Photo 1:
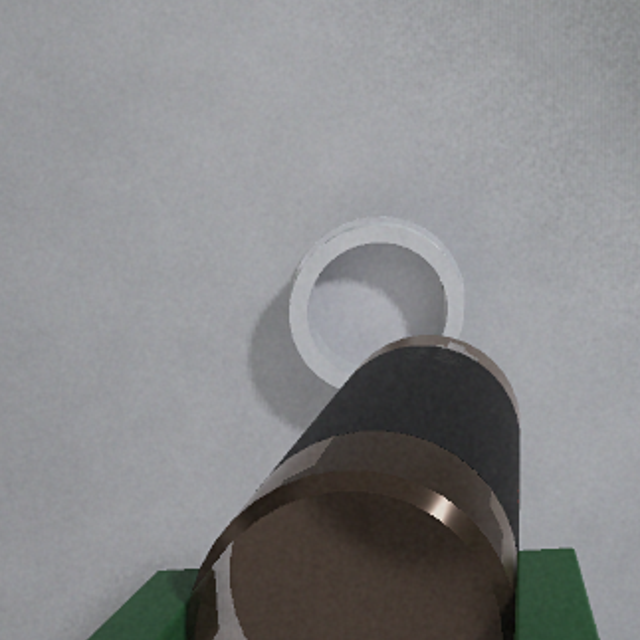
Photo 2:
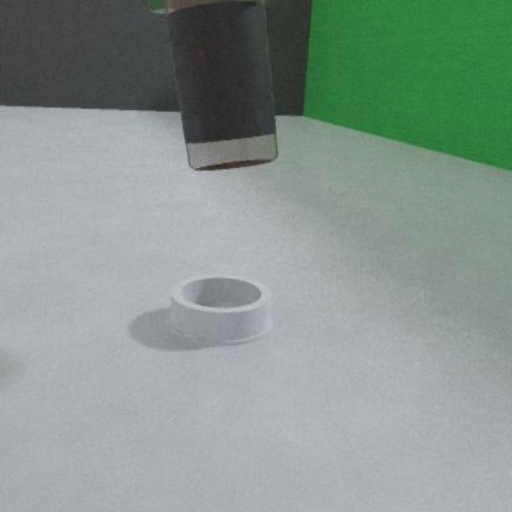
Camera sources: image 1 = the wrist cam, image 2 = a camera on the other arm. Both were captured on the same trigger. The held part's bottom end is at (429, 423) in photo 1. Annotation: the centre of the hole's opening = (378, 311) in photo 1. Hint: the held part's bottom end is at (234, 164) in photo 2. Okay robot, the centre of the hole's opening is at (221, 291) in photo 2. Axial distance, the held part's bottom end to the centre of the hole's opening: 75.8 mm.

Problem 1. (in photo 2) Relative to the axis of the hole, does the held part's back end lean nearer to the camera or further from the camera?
further
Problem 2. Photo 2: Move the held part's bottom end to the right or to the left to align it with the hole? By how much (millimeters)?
4.9 mm left
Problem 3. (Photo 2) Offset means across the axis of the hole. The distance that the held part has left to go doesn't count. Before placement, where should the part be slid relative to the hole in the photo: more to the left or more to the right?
It should be slid more to the left.
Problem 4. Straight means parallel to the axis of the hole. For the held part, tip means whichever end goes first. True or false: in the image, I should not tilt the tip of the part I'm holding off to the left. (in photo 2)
False
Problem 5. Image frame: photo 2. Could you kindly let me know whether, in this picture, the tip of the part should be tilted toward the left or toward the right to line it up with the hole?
The tip should be tilted toward the left.
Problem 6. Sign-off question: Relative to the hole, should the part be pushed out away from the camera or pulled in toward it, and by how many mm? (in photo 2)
Out away from the camera, 18.6 mm
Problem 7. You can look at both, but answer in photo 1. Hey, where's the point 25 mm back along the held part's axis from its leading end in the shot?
(414, 464)
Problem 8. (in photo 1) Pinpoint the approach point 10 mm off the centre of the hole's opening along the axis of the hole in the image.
(378, 316)
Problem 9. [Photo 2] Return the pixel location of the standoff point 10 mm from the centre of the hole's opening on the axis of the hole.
(221, 275)
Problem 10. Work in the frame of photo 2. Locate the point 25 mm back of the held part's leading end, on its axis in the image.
(227, 111)
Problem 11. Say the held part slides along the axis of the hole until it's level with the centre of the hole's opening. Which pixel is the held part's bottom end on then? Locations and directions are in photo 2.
(229, 304)
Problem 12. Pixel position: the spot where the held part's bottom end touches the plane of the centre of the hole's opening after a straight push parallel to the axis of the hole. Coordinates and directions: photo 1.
(417, 350)
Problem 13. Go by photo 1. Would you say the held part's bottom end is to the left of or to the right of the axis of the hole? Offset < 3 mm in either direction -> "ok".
right
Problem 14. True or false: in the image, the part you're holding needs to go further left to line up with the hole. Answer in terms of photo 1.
True
